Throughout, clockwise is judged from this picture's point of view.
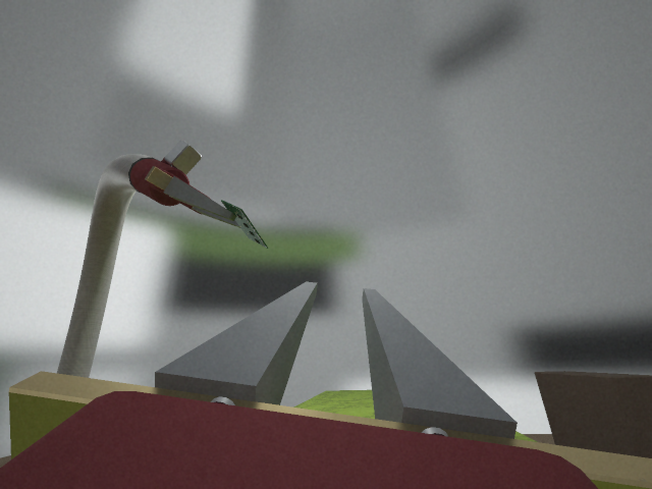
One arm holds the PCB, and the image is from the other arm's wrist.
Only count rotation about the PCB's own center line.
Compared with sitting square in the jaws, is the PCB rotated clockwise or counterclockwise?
Clockwise
